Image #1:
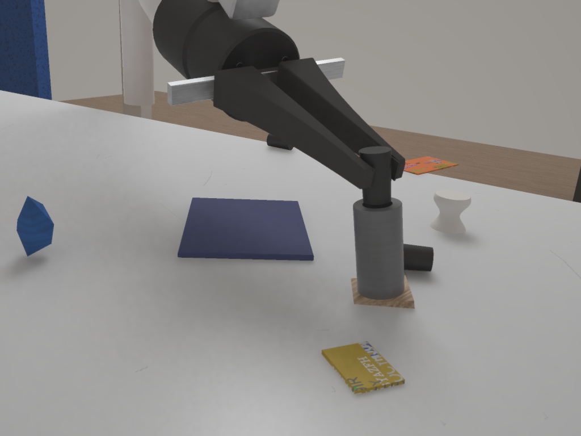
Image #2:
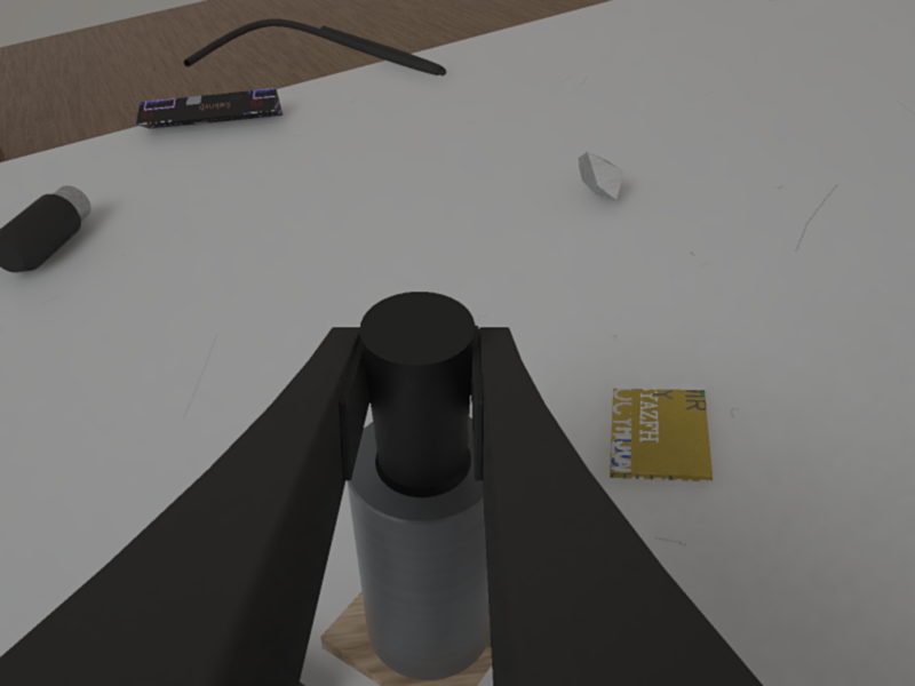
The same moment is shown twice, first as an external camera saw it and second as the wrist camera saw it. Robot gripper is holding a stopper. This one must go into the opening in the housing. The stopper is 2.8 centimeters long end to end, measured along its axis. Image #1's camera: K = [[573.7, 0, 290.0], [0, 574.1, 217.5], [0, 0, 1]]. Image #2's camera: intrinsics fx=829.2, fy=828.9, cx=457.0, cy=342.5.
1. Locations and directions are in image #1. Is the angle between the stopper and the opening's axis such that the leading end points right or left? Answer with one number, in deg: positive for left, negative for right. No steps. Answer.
0
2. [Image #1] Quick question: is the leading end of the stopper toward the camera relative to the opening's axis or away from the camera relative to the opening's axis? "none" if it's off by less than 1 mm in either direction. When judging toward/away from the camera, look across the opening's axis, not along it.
none
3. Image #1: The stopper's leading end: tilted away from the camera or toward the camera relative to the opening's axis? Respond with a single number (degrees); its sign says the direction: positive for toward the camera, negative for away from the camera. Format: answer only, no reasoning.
0
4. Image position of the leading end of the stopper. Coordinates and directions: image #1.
(377, 200)
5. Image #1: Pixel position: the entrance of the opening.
(377, 203)
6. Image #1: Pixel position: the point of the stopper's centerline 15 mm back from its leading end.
(376, 173)
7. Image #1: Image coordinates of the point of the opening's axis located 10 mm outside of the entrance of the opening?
(376, 185)
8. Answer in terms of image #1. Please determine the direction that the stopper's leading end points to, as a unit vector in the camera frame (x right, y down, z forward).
[0.09, 0.94, 0.33]
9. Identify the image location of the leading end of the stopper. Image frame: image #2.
(422, 453)
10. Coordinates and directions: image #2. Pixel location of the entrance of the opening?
(423, 459)
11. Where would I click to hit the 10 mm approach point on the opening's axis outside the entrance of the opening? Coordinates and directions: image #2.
(421, 418)
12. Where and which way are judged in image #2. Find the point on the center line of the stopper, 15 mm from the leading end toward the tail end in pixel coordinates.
(420, 388)
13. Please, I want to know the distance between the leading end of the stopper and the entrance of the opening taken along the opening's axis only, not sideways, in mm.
1.8
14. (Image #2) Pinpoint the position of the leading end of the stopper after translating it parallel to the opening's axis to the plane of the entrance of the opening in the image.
(423, 460)
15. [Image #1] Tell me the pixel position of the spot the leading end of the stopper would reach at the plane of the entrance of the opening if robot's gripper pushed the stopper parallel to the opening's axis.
(377, 203)
